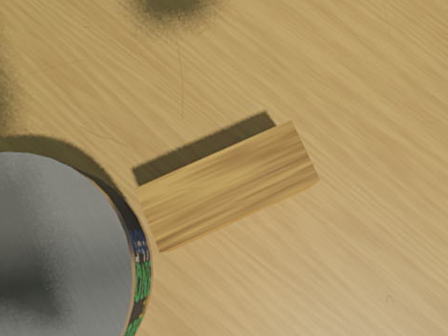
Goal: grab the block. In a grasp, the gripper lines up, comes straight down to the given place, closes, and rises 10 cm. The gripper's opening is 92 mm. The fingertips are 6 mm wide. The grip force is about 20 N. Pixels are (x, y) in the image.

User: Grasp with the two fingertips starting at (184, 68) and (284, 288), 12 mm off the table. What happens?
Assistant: It's held firmly, and lifts cleanly.
